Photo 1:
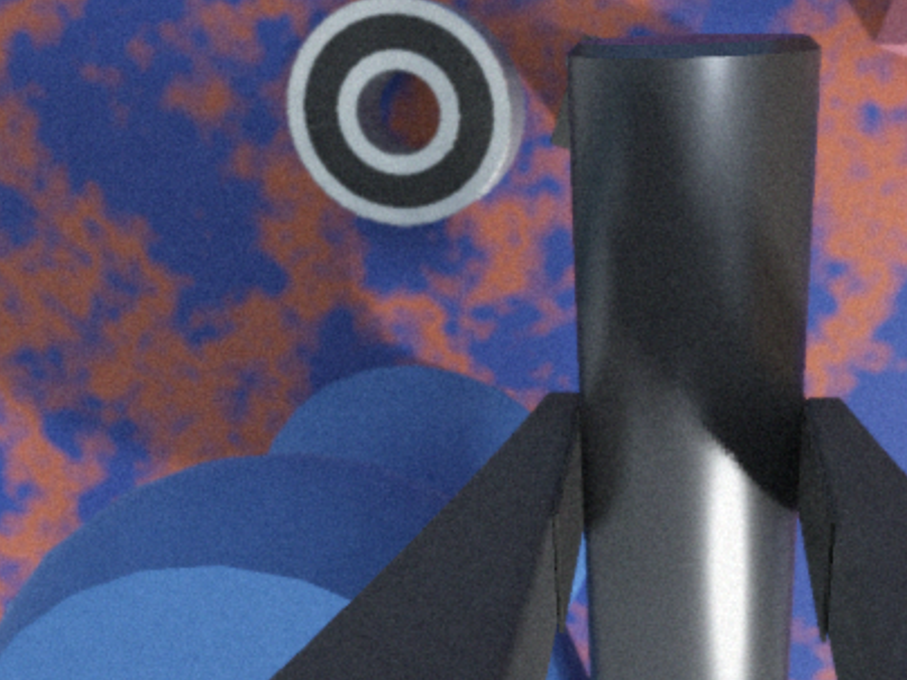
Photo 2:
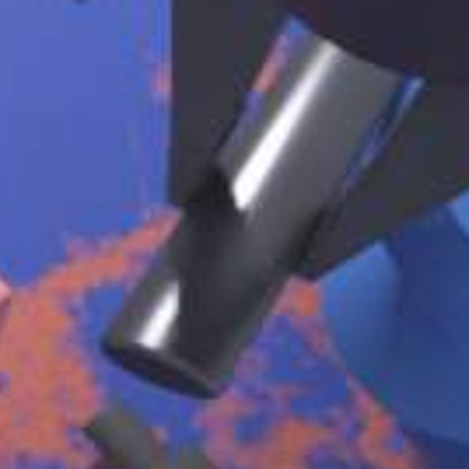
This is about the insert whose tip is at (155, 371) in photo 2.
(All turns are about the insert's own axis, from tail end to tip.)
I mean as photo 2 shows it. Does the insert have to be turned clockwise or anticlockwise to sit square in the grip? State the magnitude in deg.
14 deg clockwise
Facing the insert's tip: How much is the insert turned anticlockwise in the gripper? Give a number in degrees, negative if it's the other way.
14
